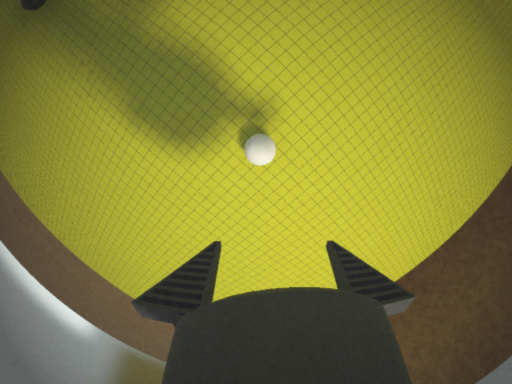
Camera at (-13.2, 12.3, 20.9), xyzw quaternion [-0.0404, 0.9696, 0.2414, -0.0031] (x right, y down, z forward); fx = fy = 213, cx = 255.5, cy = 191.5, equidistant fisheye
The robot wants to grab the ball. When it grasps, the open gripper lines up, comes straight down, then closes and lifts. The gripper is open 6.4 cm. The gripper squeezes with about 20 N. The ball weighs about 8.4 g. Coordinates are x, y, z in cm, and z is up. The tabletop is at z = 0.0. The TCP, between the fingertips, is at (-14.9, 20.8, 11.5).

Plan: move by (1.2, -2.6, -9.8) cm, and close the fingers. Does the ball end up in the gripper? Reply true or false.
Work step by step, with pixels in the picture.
Open fingertips: (224, 151) and (292, 151)
Their height above the table: 1.7 cm
Way in: clear.
The fingers overlap it by 1.3 cm from their tips.
Width at the pads: 2.9 cm
Once gripped, the pads press on it about 10° from head-on.
Weight: about 8.4 g
Center of mass: (260, 149), 0.1 cm horizontally from the middle of where it's gripped
The pads can hold that.
Answer: true

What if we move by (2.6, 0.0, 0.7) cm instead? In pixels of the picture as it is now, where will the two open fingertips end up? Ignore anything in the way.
(176, 247) and (286, 250)

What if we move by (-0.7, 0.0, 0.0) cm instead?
(232, 245) and (336, 243)
